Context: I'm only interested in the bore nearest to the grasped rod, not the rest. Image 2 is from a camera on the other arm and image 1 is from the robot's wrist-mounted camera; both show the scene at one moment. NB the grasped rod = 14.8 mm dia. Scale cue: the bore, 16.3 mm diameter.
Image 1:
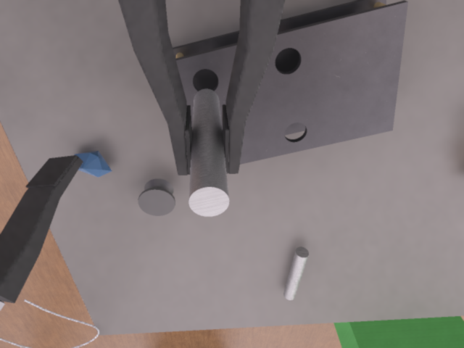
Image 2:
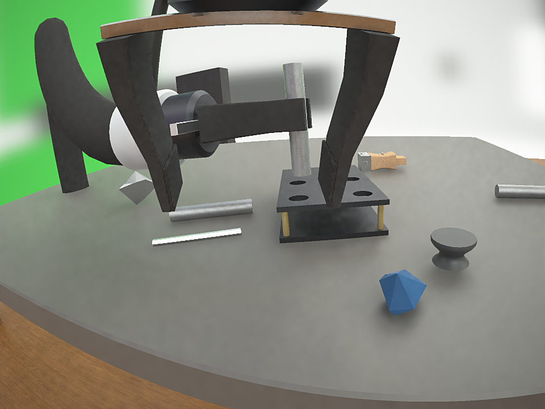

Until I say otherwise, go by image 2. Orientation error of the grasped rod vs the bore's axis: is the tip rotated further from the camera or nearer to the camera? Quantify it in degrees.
0 degrees
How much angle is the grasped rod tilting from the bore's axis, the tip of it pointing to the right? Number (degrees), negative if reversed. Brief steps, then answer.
Tip at (301, 174)
50 mm back along its center line: (296, 110)
If it were straight, that would be at (296, 110)
The difference has a component of 0.0 px to the left
At about 1.32 px/mm, that's 0.0 / 1.32 = 0.0 mm
Its back end leans asin(0.0 / 50) = 0° that way
=> 0
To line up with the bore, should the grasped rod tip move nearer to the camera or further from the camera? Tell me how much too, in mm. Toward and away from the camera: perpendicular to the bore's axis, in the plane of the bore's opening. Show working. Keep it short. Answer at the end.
Image 2: tip at (301, 174), bore at (298, 198)
Image 1: tip at (206, 100), bore at (205, 81)
Let g be the gap along the axis, d the offset away from image 2's camera, and s the offset to the right in image 2
s ≈ 3.8 mm
In image 2 it looks 18.3 mm out along the axis: 0.96 g + 0.28 d = 18.3
In image 1 it looks 0.1 mm across the axis (right is positive): 0.97 d + 0.24 s = 0.1
Solving: g = 19.3 mm, d = -0.8 mm
=> 0.8 mm further
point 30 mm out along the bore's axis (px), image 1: (206, 102)
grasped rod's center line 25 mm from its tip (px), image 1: (207, 121)
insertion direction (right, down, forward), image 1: [-0.07, -0.61, 0.79]
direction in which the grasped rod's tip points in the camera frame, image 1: [-0.07, -0.61, 0.79]
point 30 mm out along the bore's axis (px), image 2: (295, 161)
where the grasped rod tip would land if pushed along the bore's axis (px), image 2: (303, 198)
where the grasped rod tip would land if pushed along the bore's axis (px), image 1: (206, 87)
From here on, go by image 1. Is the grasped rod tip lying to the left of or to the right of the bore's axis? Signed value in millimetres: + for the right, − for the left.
0.1
